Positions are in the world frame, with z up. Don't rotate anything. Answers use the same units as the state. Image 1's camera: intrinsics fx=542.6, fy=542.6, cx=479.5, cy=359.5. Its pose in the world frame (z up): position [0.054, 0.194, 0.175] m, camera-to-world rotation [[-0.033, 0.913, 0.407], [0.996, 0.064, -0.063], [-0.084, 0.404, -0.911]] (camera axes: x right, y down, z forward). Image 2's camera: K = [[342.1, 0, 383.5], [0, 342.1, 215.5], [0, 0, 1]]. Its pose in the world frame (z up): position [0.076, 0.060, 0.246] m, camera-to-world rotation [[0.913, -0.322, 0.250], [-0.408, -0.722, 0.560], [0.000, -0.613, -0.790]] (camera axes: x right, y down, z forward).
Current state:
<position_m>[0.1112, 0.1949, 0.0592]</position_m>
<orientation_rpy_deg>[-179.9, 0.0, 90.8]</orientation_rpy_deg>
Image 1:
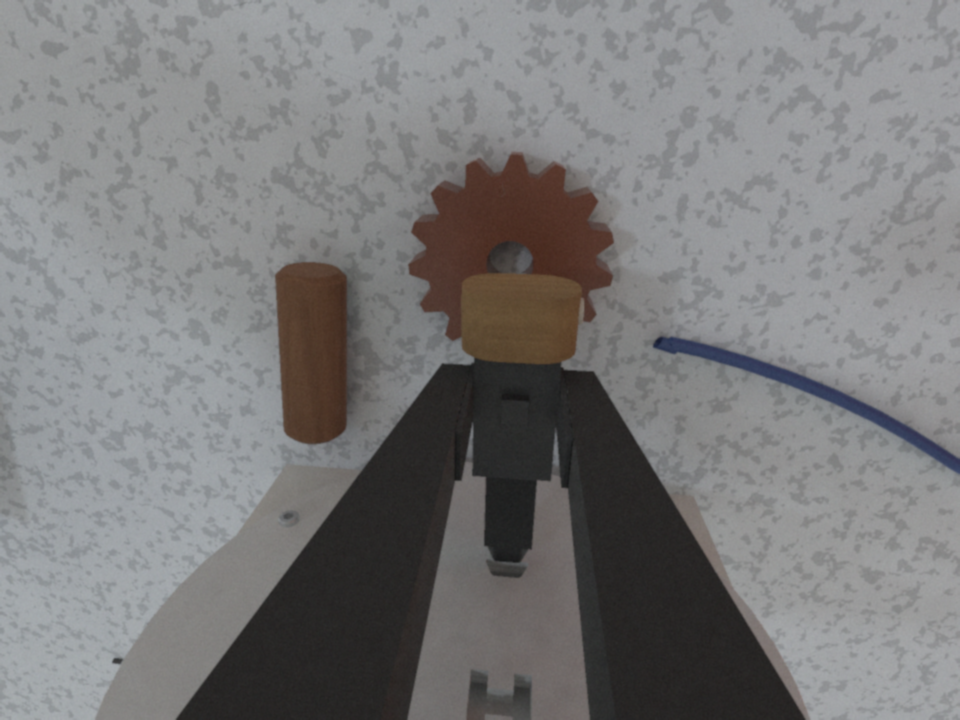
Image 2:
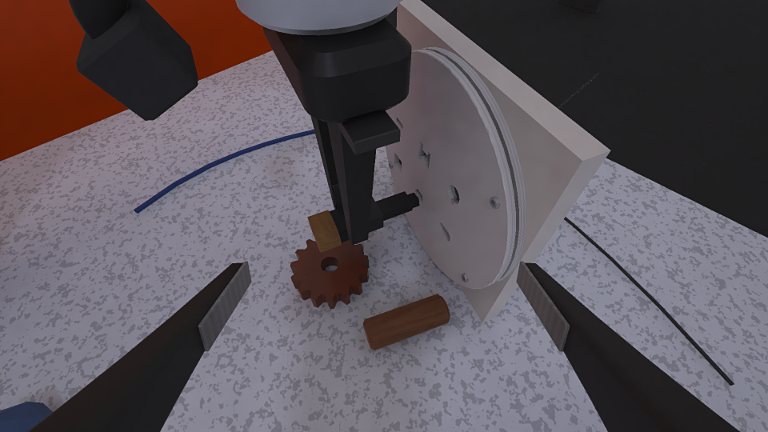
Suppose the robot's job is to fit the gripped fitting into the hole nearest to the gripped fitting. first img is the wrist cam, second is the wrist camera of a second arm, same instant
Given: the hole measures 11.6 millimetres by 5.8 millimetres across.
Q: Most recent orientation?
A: [-179.9, 0.0, 90.8]
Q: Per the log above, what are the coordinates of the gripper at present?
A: [0.1112, 0.1949, 0.0592]
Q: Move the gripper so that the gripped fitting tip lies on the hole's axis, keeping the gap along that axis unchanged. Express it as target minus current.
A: [0.0000, 0.0000, 0.0025]
